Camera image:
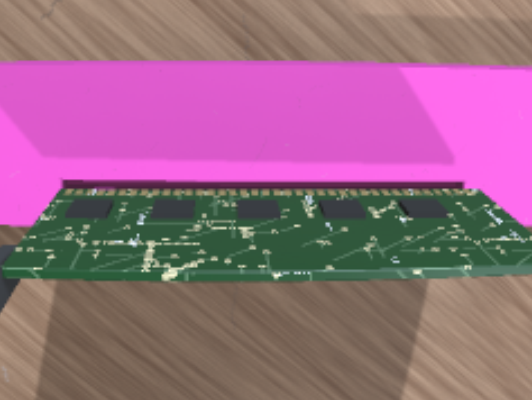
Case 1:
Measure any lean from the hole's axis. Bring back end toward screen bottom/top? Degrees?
Toward screen top, 2.1°
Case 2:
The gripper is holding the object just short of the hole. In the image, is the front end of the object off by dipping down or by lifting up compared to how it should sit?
up
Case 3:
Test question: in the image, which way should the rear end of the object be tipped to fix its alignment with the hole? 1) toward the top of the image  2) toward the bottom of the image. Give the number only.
1
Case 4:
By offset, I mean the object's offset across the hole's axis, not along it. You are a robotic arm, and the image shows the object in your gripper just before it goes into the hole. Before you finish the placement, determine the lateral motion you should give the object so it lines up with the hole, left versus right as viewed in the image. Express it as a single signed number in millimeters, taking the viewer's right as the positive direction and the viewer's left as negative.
-1 mm
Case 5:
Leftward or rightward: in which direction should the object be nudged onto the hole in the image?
Leftward
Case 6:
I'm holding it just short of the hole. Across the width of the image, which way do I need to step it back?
To the left.
